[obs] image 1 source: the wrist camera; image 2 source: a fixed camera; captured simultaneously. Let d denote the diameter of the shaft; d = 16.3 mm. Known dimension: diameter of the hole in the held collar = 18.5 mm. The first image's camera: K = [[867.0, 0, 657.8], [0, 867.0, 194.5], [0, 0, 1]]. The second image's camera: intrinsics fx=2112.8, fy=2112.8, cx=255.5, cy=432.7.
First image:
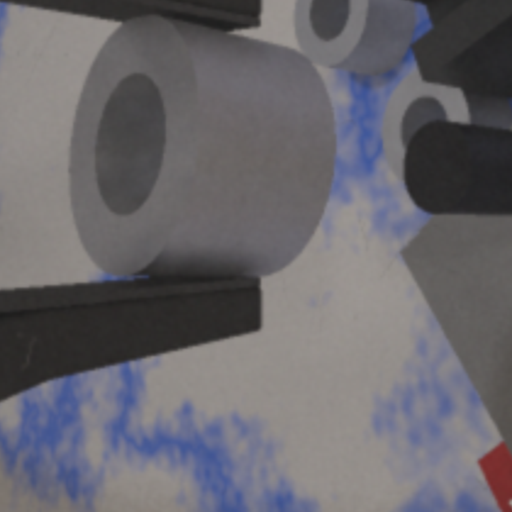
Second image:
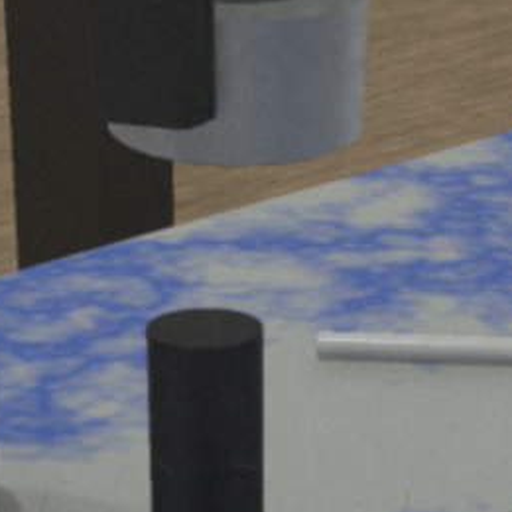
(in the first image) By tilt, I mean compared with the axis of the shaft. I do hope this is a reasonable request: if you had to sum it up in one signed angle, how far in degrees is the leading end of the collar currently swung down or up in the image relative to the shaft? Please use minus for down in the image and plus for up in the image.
-3°
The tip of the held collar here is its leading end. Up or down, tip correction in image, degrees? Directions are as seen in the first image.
Up 3°
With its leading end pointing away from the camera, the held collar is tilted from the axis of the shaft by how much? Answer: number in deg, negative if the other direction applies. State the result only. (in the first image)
-3
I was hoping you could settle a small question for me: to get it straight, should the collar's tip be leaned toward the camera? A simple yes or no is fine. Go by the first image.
No
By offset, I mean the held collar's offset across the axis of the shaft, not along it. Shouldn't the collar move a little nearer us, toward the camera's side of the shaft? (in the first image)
Yes
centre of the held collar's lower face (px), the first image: (265, 160)
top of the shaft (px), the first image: (436, 167)
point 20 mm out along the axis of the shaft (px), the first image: (339, 159)
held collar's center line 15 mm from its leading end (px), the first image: (159, 147)
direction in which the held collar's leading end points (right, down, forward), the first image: [0.56, 0.08, 0.83]
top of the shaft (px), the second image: (204, 327)
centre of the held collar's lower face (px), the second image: (235, 124)
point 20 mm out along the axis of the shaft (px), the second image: (202, 187)
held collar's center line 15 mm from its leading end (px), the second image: (236, 13)
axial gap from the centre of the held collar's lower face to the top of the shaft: 29 mm
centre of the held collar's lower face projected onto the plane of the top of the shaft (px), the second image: (237, 331)
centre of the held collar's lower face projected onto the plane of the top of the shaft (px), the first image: (416, 171)
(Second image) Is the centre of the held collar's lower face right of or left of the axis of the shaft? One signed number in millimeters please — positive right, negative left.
5
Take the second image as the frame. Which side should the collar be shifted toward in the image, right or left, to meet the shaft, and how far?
Left, 5 mm
